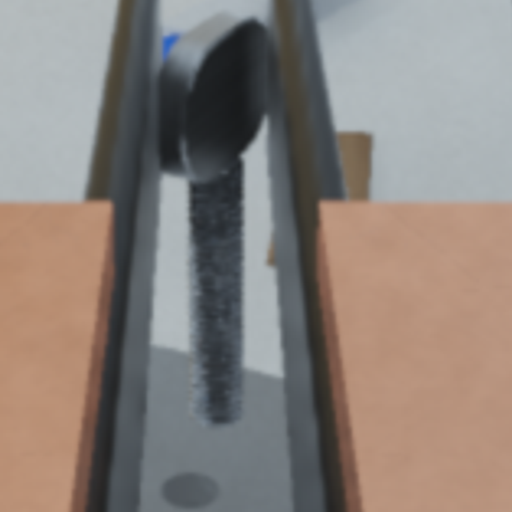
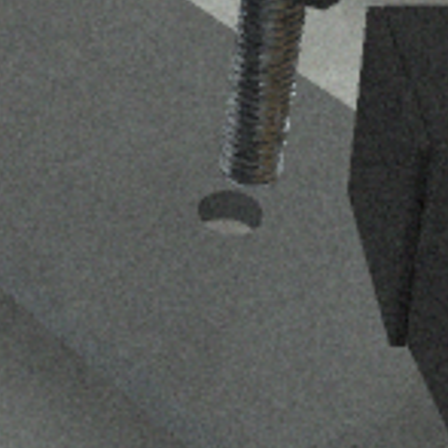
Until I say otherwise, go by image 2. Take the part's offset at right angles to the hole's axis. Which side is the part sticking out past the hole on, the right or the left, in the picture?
right

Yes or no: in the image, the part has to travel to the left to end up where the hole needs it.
Yes

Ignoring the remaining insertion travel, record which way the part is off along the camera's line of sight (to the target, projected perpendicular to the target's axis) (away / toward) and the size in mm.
Toward, 3 mm

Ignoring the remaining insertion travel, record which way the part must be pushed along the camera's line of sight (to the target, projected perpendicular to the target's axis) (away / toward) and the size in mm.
Away, 3 mm
